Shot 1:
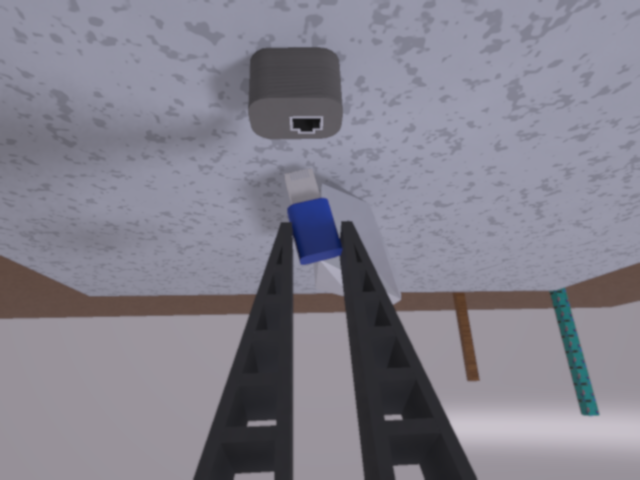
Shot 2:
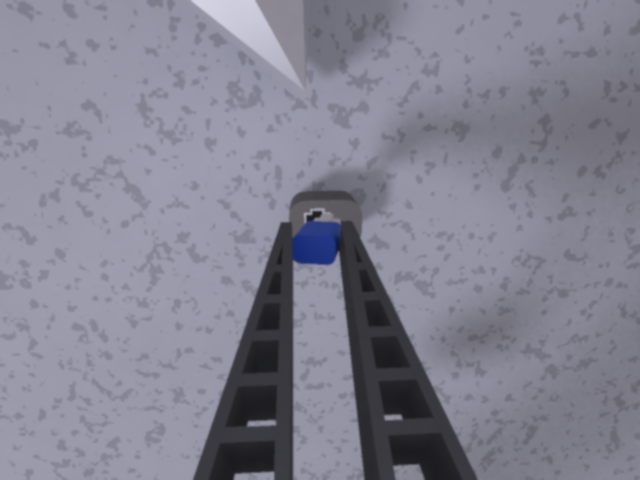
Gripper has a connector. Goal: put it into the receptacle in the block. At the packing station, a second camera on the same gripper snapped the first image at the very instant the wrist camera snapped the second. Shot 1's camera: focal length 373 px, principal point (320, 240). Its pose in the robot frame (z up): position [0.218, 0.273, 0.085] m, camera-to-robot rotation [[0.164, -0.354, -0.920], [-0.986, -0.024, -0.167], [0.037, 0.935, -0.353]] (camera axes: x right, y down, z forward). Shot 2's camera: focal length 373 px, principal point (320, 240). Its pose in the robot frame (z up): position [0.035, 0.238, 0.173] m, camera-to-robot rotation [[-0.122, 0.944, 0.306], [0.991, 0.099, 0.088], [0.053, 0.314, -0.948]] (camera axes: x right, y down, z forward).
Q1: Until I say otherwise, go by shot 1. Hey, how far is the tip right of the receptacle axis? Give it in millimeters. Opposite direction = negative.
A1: -4.0
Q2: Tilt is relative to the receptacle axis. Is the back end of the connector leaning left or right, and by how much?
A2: Right, 13°
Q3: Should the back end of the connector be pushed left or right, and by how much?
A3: Left, 13°
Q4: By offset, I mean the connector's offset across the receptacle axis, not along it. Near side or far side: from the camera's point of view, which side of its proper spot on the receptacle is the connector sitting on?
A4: Far side
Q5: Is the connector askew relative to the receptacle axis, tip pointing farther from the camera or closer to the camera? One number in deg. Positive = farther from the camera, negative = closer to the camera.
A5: -1
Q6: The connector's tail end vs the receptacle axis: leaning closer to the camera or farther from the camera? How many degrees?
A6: farther, 1°
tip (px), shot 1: (298, 174)
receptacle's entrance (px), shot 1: (306, 123)
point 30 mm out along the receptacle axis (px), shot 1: (308, 184)
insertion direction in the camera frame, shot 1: [-0.04, -0.93, 0.35]
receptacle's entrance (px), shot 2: (317, 220)
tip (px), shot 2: (328, 224)
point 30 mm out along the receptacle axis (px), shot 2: (320, 238)
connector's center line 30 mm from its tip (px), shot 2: (316, 244)
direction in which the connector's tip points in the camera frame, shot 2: [0.17, -0.30, 0.94]
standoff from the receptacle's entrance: 22.8 mm
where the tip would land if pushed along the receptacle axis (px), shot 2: (324, 213)
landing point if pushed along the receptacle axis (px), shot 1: (297, 129)
